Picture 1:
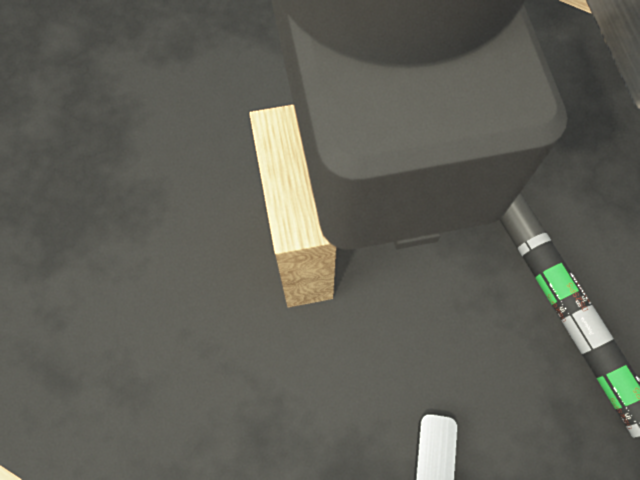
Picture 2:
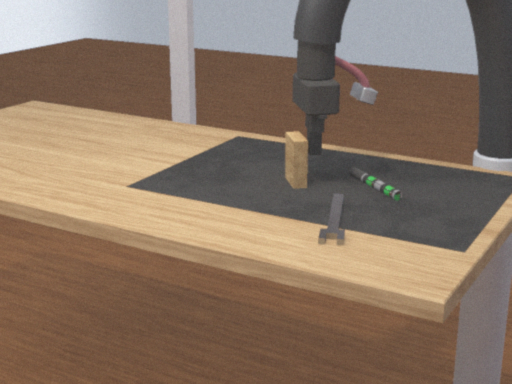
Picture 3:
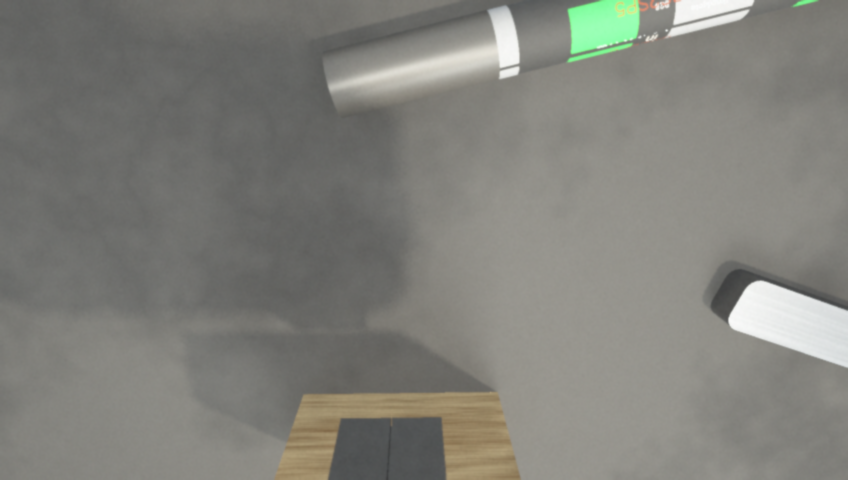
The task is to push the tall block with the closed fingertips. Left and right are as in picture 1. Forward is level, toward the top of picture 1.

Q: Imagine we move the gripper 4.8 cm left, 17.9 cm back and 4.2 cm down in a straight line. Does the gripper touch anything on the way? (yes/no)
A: yes
